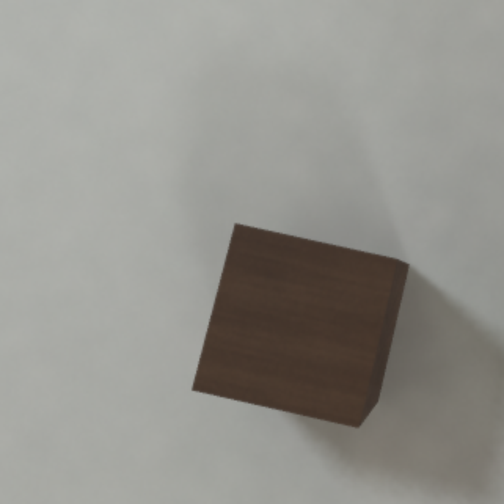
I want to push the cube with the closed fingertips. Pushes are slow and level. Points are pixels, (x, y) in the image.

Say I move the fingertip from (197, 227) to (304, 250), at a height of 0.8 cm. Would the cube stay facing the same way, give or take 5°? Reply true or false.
false
